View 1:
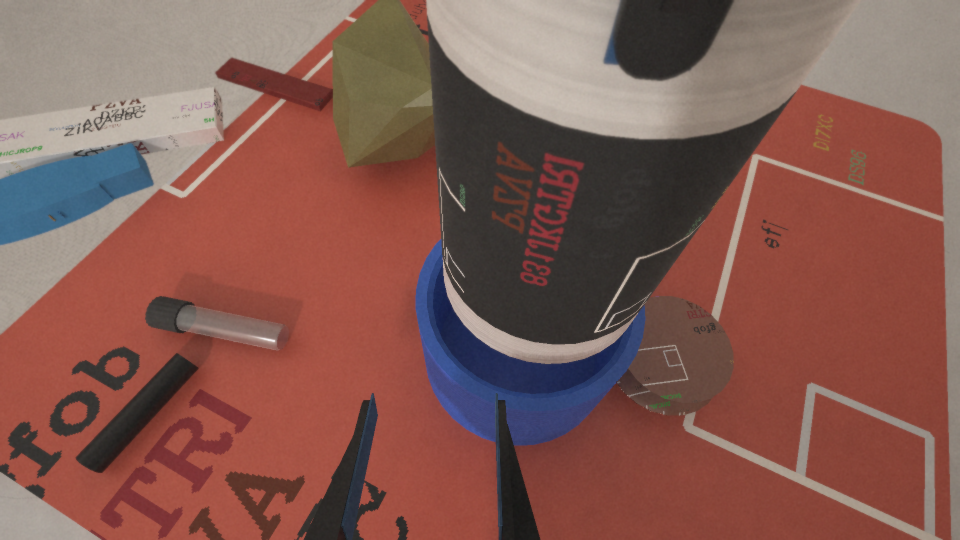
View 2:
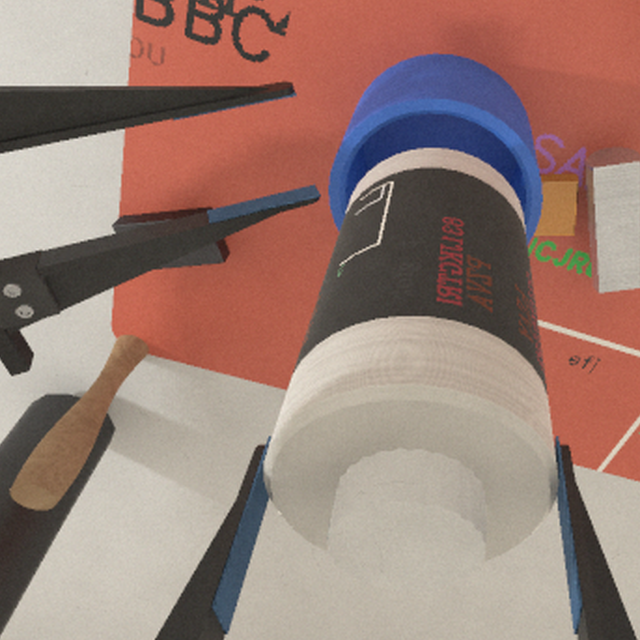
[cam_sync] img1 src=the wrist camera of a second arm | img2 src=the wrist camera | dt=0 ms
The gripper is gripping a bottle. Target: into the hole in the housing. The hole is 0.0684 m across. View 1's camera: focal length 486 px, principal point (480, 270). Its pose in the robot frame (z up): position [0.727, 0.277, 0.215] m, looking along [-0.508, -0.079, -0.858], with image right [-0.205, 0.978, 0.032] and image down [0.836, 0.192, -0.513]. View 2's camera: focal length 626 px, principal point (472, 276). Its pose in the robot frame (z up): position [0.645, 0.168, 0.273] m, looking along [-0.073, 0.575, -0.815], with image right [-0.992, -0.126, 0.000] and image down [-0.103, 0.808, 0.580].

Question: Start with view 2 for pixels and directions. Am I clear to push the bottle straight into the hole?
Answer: Yes. It's lined up and straight, so guide it straight in.
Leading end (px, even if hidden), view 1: (541, 272)
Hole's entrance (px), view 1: (530, 295)
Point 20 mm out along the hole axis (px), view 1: (538, 266)
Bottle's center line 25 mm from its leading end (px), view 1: (553, 227)
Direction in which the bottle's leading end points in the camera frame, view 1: [-0.03, 0.51, 0.86]
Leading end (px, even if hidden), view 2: (435, 228)
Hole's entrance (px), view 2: (435, 203)
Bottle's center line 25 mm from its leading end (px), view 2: (432, 267)
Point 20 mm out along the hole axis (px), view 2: (433, 230)
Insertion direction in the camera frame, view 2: [0.00, -0.58, 0.81]
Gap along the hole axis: 15.2 mm
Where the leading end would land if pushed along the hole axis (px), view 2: (437, 207)
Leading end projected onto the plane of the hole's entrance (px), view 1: (535, 294)

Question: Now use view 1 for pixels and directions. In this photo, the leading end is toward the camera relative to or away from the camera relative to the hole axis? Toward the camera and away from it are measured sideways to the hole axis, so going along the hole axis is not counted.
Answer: Away
